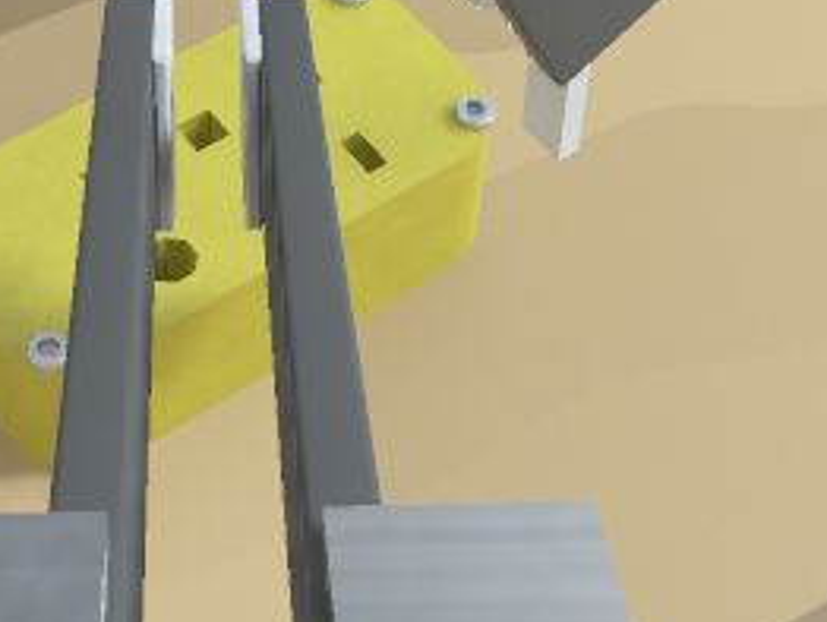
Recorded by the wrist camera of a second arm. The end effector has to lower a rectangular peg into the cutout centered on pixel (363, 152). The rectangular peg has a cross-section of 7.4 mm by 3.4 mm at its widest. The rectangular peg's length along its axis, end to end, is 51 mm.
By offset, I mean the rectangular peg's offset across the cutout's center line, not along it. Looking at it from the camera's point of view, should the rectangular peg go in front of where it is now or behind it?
behind

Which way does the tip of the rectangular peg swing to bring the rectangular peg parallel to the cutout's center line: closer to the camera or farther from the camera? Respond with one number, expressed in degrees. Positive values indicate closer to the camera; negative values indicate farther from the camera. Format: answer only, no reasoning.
-2

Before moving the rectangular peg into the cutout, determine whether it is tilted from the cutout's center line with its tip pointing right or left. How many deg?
2 degrees right

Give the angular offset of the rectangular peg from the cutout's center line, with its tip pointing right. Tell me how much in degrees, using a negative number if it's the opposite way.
2
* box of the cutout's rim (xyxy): [339, 131, 388, 173]
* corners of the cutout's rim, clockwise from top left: (339, 141), (358, 131), (388, 162), (368, 173)
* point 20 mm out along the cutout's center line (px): (368, 67)
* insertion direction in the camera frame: [0.02, 0.64, 0.77]
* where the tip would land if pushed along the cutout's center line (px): (521, 304)
